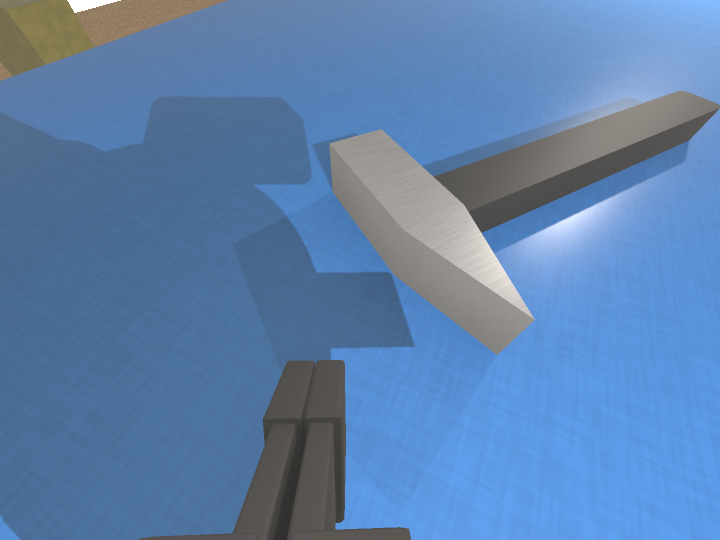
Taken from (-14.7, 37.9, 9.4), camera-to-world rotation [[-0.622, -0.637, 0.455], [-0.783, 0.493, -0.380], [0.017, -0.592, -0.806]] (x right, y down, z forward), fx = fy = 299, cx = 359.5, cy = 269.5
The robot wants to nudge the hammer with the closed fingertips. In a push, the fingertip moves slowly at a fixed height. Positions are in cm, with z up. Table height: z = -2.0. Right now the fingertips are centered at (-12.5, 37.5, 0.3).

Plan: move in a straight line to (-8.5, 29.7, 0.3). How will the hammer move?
It slides along with almost no turn.

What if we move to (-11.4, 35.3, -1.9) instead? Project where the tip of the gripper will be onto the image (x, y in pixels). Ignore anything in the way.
(355, 354)

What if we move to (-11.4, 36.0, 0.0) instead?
(337, 347)
